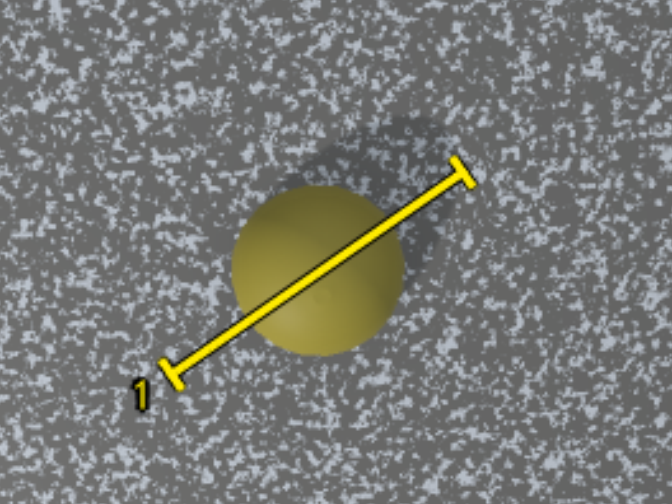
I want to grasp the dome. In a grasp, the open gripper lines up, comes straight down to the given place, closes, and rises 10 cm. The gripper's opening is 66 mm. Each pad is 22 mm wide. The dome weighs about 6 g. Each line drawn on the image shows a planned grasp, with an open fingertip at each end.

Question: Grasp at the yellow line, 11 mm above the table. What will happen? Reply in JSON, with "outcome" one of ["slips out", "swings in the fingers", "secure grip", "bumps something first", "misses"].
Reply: {"outcome": "slips out"}
